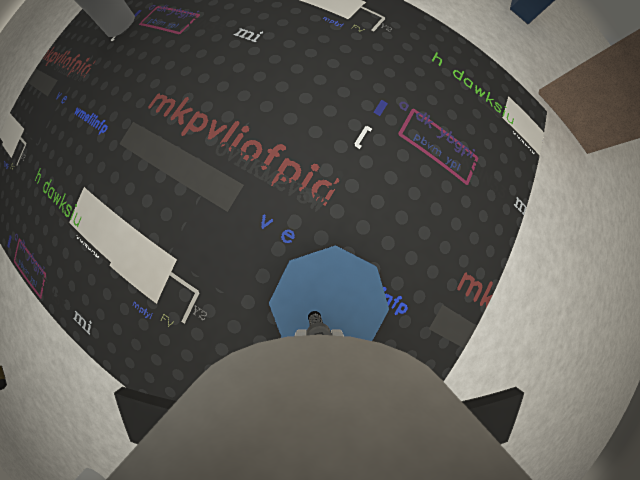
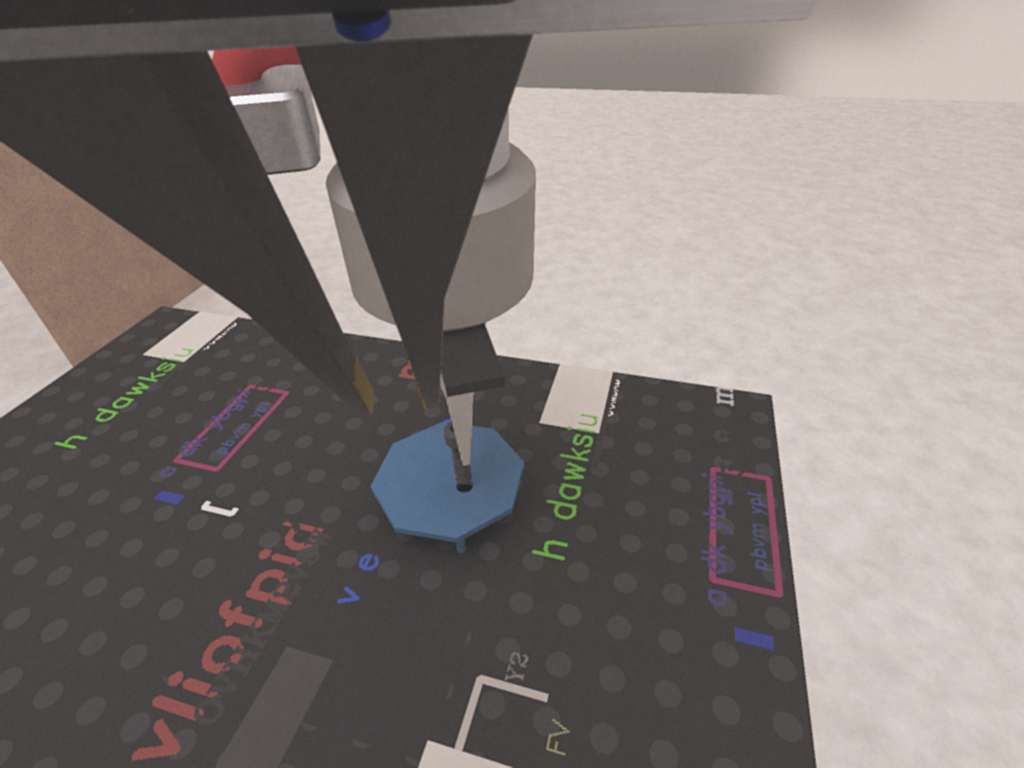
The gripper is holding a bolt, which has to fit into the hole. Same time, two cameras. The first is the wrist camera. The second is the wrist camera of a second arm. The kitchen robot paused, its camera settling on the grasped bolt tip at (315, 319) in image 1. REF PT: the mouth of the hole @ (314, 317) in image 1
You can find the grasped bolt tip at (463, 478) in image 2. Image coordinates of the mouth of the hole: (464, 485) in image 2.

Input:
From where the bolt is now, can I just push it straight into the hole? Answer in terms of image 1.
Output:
Yes. It's lined up and straight, so push it straight in.
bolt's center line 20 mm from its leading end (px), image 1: (317, 327)
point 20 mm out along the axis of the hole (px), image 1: (316, 324)
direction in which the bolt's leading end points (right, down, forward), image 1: [-0.08, 0.01, 1.00]
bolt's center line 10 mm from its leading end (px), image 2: (462, 467)
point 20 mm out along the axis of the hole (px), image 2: (461, 463)
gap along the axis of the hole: 6.8 mm
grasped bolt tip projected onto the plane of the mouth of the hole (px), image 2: (464, 485)
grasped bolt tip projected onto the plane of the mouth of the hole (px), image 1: (314, 317)
